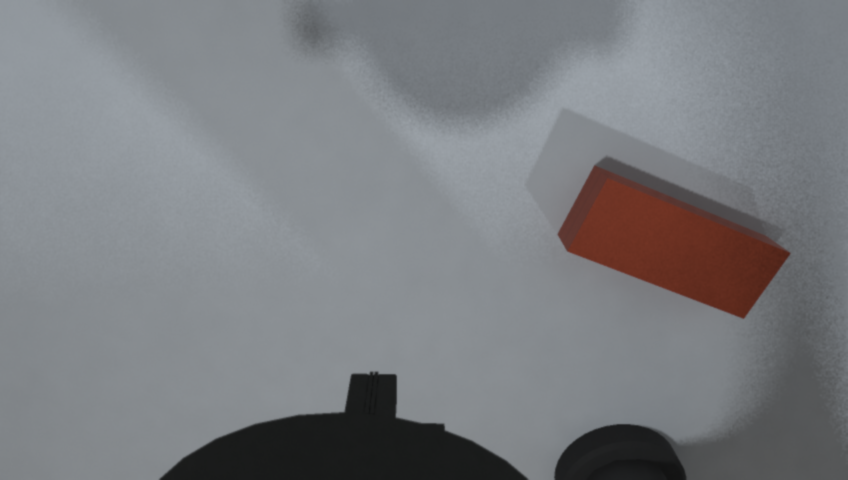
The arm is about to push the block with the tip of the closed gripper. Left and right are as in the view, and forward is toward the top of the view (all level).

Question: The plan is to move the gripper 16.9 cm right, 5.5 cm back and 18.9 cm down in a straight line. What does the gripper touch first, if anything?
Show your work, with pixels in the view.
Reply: Path of the gripper's tip: [374, 386] to [682, 261]
Height above the table: 20.1 cm to 1.2 cm
After 24.2 cm, a finger hits the block at [676, 258].
Answer: The block
